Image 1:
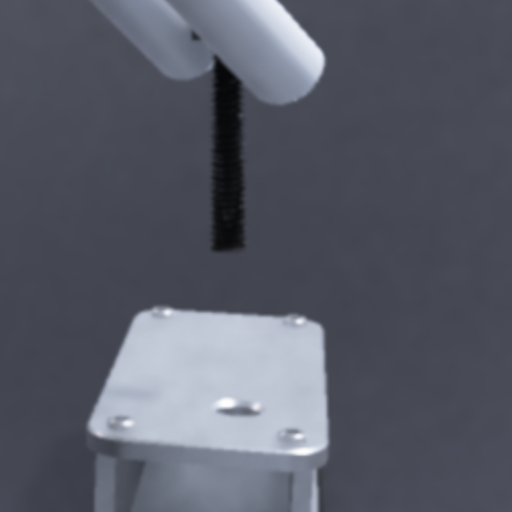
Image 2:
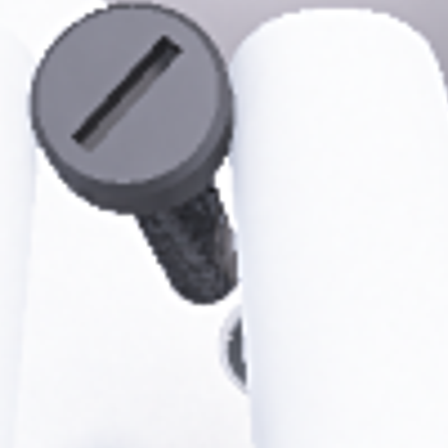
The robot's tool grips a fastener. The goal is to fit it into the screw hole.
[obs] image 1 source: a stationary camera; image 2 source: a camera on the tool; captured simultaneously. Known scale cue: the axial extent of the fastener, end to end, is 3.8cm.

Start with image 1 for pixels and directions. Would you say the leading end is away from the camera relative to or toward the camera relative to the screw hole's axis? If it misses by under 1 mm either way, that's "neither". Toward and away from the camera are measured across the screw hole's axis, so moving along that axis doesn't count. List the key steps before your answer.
Leading end at (228, 250), screw hole at (237, 408)
Gap along the axis ≈ 25.1 mm
Pushed straight in, it lands at (221, 399)
Its miss has a component of 7.3 px away from the camera
Scale that way ≈ 1.81 px/mm
Offset = 7.3 / 1.81 = 4.0 mm
Final answer: Away
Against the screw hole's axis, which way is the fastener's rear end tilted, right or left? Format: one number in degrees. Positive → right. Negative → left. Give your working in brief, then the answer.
Leading end at (228, 250)
20 mm back along its center line: (227, 127)
If it were straight, that would be at (234, 127)
The difference has a component of 7.1 px left
At about 6.28 px/mm, that's 7.1 / 6.28 = 1.1 mm
Its rear end leans asin(1.1 / 20) = 3° that way, so its leading end points right
Final answer: -3
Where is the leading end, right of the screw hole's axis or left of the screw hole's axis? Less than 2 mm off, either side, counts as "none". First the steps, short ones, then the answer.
Leading end at (228, 250), screw hole at (237, 408)
Gap along the axis ≈ 25.1 mm
Pushed straight in, it lands at (221, 399)
Its miss has a component of 17.2 px left
Scale that way ≈ 6.16 px/mm
Offset = 17.2 / 6.16 = 2.8 mm
Final answer: Left
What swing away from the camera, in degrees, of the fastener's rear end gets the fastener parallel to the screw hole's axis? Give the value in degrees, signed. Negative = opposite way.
-4
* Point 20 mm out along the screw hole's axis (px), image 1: (244, 287)
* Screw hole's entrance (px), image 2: (269, 346)
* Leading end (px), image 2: (204, 267)
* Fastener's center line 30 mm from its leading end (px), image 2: (148, 139)
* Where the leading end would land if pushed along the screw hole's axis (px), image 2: (212, 341)
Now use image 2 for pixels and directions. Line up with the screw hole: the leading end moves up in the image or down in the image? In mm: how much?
Down, 0.5 mm
